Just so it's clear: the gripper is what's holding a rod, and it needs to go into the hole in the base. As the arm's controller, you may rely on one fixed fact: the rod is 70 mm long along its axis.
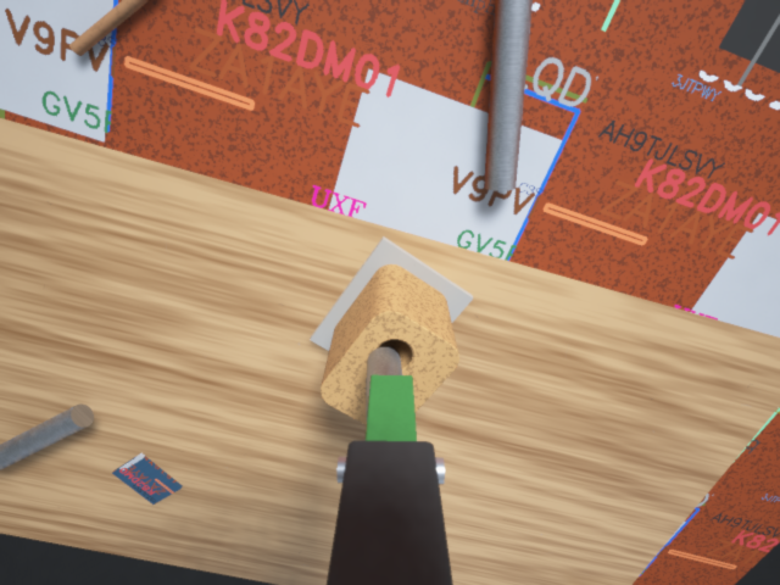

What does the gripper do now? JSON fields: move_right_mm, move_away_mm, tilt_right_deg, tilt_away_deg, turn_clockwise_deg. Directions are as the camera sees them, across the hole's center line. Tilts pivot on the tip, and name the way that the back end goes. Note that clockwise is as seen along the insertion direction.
{"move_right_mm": 4.0, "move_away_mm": -1.6, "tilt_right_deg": -2, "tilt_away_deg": 8, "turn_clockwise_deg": 0}
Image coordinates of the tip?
(383, 362)
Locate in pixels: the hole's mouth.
(394, 355)
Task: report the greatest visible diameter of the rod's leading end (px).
34 px
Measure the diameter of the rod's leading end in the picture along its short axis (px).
31 px
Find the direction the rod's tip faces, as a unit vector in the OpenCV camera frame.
[-0.04, -0.30, 0.95]
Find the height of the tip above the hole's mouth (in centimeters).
0.22 cm
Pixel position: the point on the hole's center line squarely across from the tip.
(394, 359)
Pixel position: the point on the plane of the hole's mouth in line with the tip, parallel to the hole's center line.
(383, 359)
